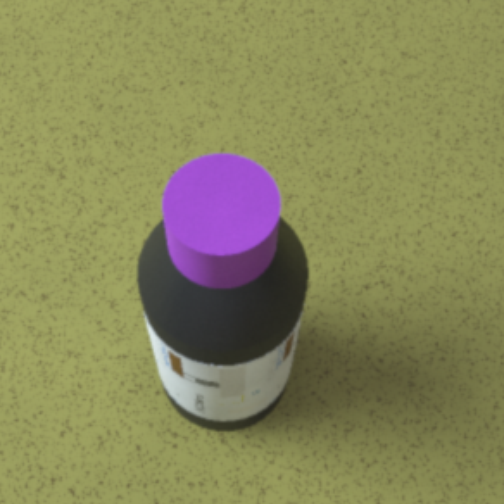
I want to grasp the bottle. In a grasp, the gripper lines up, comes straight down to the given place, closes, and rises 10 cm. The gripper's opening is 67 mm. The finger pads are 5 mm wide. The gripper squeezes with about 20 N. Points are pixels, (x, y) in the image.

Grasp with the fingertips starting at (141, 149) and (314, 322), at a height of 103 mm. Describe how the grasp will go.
It's held firmly, and lifts cleanly.
